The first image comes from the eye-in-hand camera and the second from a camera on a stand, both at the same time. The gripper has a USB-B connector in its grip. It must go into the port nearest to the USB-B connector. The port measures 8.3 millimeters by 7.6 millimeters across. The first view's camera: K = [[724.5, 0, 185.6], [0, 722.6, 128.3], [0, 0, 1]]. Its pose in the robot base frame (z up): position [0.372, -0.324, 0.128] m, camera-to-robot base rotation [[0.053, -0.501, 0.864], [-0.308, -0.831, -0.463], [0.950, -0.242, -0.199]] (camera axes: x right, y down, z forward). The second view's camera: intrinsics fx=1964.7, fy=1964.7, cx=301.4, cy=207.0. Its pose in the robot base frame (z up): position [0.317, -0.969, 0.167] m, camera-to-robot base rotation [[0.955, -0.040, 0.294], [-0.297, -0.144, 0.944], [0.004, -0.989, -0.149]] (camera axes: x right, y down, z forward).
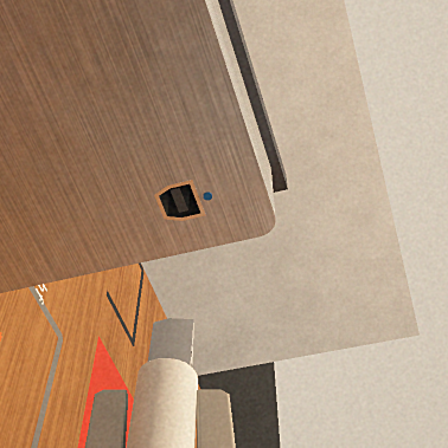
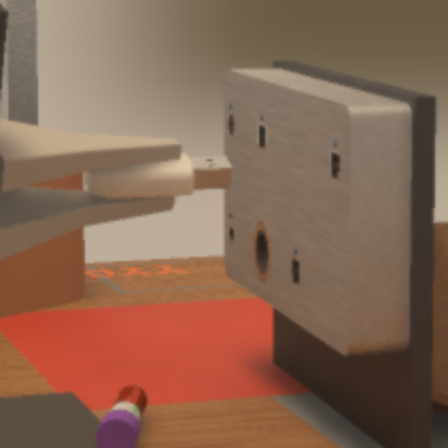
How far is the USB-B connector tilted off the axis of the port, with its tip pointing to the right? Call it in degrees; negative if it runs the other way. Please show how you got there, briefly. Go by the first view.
Tip at (173, 333)
20 mm back along its center line: (163, 425)
If it were straight, that would be at (165, 427)
The difference has a component of 1.6 px to the left
At about 6.29 px/mm, that's 1.6 / 6.29 = 0.3 mm
Its rear end leans asin(0.3 / 20) = 1° that way, so its tip points to the right
Answer: 1

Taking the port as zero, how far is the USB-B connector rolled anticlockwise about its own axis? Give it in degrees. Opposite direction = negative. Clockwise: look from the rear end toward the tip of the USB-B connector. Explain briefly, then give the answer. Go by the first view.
Across its tip, its midline runs from (153, 332) to (193, 334)
Matched to the port, that would run from (154, 337) to (192, 329)
So it's rolled about 18° clockwise
Answer: -18

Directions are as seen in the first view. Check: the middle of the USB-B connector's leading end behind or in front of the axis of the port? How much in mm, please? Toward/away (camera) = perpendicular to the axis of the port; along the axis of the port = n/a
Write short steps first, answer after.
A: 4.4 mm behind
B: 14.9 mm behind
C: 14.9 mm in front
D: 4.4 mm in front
The first view: tip at (173, 333), port at (179, 202)
The second view: tip at (228, 173), port at (335, 165)
Let g be the gap along the axis, d the offset away from the first view's camera, and s the offset to the right in the first view
s ≈ 1.5 mm
In the first view it looks 23.9 mm out along the axis: 0.59 g + 0.81 d - 0.01 s = 23.9
In the second view it looks 31.4 mm out along the axis: 0.95 g - 0.27 d - 0.16 s = 31.4
Solving: g = 34.5 mm, d = 4.4 mm
Answer: A

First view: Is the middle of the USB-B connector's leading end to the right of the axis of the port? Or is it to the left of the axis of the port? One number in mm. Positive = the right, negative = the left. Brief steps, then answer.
Tip at (173, 333), port at (179, 202)
Gap along the axis ≈ 34.5 mm
Pushed straight in, it lands at (184, 219)
Its miss has a component of 6.6 px to the right
Scale that way ≈ 4.49 px/mm
Offset = 6.6 / 4.49 = 1.5 mm
Answer: 1.5

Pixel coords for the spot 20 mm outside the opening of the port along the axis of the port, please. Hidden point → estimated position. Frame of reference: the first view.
(172, 261)

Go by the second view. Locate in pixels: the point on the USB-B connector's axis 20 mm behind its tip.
(162, 175)

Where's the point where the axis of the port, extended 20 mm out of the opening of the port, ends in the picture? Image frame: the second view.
(271, 168)

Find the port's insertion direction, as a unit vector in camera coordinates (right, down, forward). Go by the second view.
[0.95, -0.04, 0.29]

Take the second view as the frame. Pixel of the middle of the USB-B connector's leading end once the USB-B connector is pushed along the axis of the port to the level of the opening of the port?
(340, 169)
